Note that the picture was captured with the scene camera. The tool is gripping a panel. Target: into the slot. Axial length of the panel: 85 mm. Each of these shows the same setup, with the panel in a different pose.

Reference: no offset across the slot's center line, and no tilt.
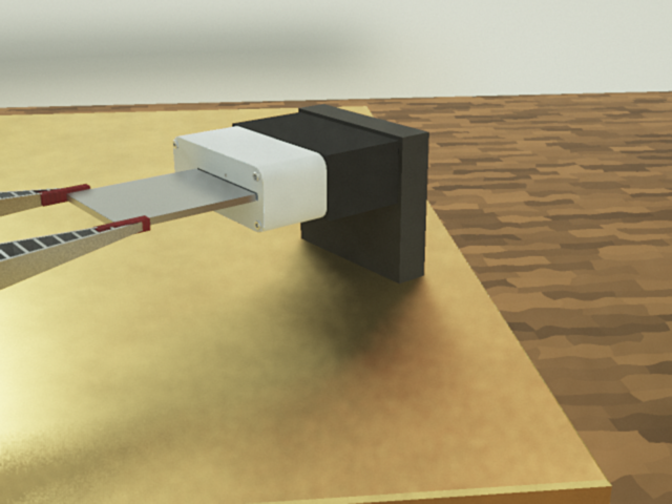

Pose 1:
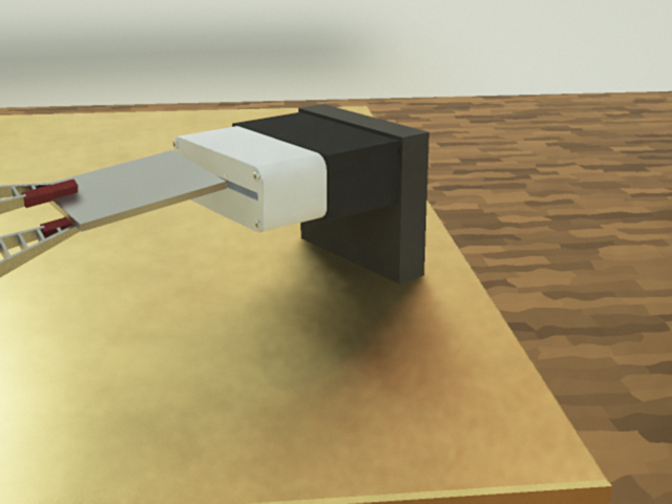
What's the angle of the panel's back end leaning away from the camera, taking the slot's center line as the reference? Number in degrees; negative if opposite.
5
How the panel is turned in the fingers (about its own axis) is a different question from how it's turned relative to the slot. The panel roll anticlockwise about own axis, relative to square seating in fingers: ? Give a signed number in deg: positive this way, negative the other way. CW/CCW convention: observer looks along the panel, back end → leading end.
24
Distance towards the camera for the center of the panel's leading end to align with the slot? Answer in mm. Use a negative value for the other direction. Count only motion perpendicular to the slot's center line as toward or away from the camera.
-5

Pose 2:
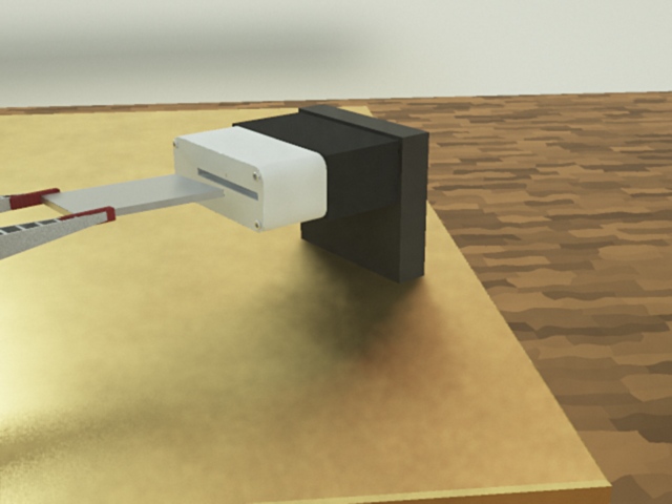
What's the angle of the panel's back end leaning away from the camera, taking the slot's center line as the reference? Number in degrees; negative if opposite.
4
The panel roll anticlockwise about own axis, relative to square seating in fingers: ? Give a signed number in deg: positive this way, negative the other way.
0
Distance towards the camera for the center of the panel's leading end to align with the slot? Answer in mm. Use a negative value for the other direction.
8

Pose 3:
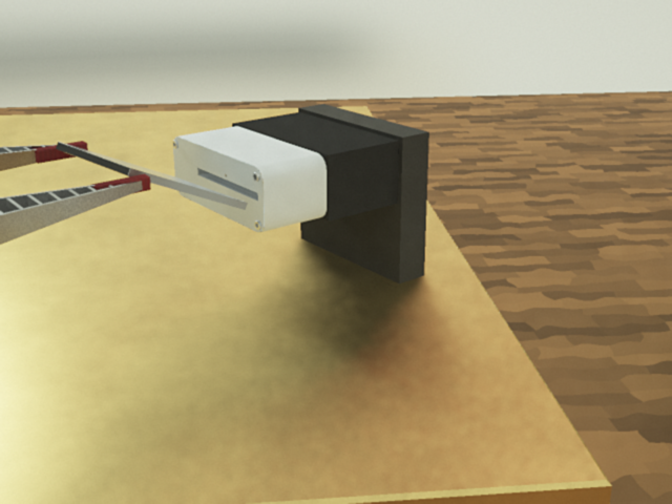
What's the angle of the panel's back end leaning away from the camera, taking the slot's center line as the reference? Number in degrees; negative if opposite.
-17
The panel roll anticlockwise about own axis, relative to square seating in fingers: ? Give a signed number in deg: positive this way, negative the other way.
4

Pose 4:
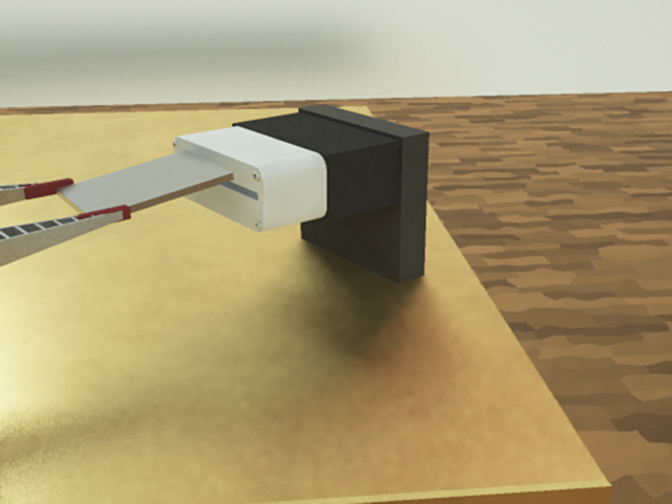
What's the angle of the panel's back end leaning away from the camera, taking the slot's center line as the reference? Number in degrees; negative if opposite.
8
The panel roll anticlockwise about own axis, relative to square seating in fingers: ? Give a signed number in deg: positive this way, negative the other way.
0
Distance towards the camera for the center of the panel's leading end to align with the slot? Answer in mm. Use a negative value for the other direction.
8

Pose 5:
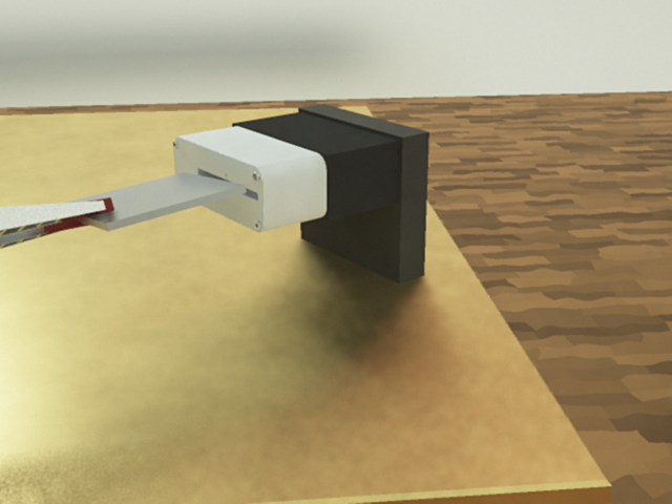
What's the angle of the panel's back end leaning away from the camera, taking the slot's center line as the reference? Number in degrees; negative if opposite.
-1
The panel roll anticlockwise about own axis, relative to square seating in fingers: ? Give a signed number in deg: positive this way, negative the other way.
-23
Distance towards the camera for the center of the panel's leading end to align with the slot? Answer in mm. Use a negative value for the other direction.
-8

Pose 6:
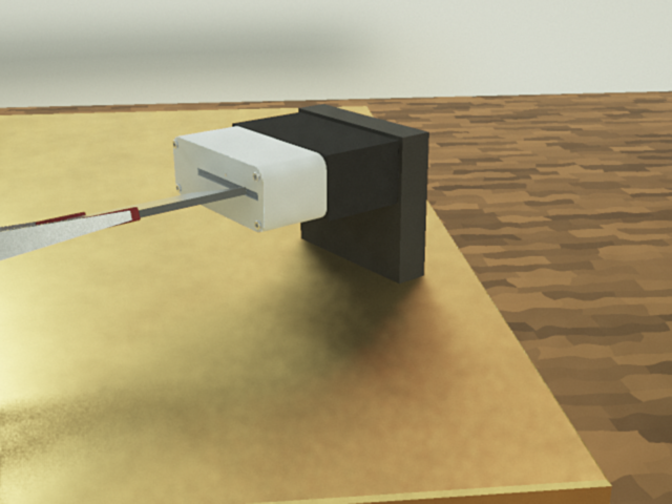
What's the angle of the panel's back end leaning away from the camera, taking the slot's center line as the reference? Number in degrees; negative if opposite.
0
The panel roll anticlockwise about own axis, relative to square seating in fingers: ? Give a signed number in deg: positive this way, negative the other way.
0
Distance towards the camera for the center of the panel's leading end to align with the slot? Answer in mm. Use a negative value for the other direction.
2
